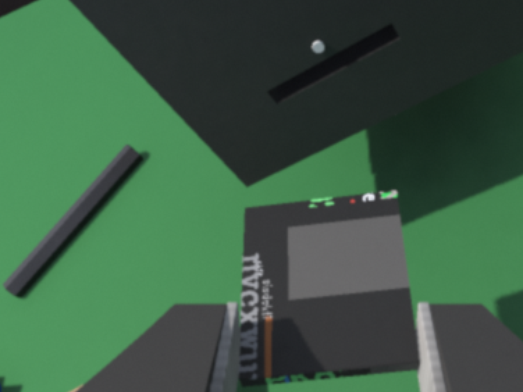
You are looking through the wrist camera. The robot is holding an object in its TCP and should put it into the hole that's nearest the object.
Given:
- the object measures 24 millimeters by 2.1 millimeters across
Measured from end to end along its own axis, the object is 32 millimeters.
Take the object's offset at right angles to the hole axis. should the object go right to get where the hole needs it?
yes

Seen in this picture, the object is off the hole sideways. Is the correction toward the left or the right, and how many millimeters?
Toward the right, 3.2 mm

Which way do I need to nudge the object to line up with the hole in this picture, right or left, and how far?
Right, 3.2 mm

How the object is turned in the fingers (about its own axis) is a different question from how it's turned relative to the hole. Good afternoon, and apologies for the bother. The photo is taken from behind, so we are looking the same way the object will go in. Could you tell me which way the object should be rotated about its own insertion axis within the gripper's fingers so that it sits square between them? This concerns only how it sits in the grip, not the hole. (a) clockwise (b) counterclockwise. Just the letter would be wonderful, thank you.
a

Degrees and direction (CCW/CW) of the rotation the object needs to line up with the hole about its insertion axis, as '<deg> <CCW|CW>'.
24 CCW

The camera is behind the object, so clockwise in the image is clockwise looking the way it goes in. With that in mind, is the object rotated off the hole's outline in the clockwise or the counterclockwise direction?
It's rotated off in the clockwise direction.

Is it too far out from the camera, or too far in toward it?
Too far out from the camera, 4.7 mm.
